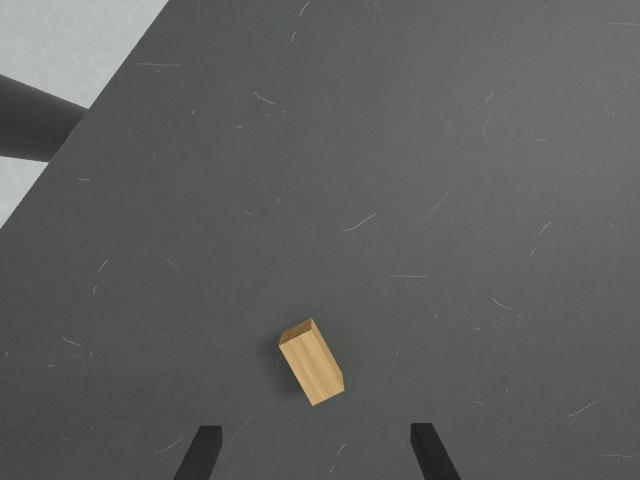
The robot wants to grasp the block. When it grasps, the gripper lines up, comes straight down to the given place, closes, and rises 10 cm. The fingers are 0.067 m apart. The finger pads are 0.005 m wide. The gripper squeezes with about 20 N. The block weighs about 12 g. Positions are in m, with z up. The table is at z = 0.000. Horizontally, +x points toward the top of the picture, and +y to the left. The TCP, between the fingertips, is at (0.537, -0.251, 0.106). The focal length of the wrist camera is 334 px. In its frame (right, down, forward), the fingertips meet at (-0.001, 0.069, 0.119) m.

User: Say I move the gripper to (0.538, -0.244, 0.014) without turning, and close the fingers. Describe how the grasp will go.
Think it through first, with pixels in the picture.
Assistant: Open fingertips: (251, 331) and (357, 331)
Their height above the table: 0.014 m
Way in: clear.
The fingers overlap it by 0.006 m from their tips.
They meet a corner or a slope.
That's too steep for friction to hold.
Answer: It slips out as the fingers close.
